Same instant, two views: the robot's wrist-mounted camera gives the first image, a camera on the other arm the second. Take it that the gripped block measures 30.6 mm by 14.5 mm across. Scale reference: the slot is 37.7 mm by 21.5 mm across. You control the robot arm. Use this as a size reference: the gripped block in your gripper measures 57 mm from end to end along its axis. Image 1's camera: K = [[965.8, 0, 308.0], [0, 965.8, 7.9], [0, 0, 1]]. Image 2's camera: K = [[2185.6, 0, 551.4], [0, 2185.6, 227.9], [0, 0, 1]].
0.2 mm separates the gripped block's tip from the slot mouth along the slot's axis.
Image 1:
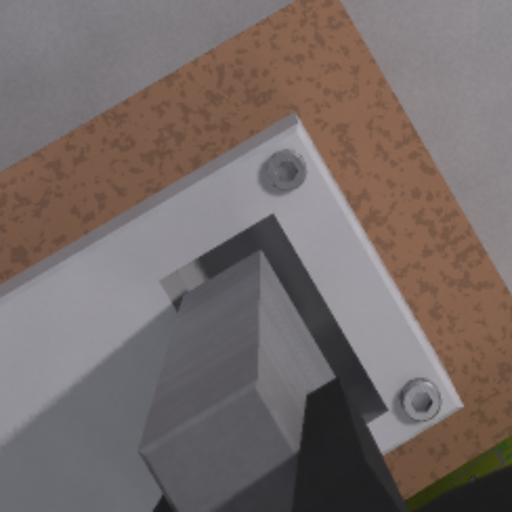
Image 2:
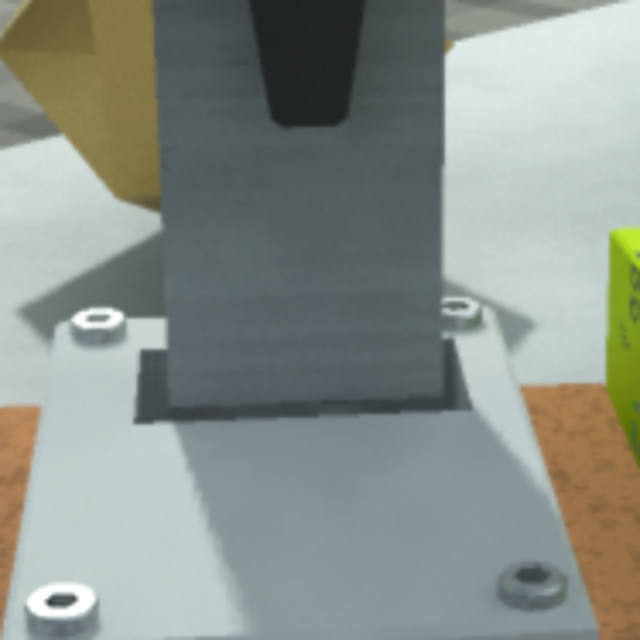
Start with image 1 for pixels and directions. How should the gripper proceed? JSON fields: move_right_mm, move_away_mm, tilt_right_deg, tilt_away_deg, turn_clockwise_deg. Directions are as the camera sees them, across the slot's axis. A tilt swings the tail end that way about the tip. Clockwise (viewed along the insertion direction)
{"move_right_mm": 0.8, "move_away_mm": -0.8, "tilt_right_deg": 0, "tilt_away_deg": 0, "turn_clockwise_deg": 0}
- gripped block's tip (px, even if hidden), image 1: x=269, y=351
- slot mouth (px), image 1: x=274, y=346
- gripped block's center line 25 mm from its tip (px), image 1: x=270, y=414
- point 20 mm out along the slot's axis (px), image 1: x=275, y=394
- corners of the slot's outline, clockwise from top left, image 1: x=158, y=280, x=273, y=212, x=388, y=410, x=275, y=479
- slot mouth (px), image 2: x=301, y=378
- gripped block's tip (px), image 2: x=304, y=381
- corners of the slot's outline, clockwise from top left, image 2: x=139, y=349, x=453, y=337, x=473, y=410, x=133, y=424
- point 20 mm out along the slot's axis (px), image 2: x=298, y=216
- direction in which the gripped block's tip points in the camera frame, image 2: [-0.02, 0.94, 0.33]
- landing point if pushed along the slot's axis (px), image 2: x=304, y=382
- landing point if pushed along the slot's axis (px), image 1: x=269, y=351
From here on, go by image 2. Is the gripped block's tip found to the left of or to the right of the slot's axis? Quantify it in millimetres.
right, 0.4 mm
